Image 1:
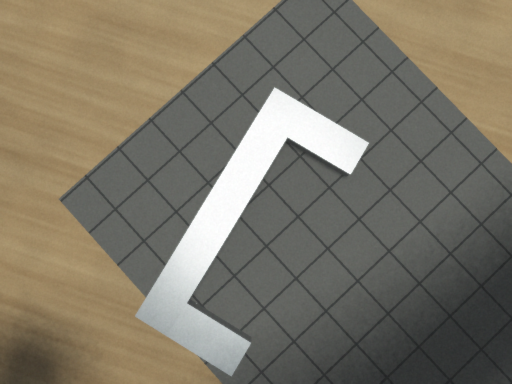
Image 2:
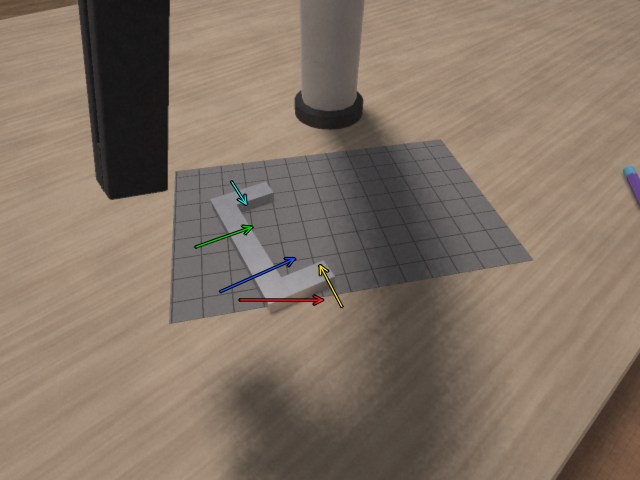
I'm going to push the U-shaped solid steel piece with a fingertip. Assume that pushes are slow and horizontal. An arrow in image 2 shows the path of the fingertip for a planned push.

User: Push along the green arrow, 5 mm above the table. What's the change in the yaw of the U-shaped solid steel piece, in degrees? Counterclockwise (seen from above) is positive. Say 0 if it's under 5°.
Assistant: -22
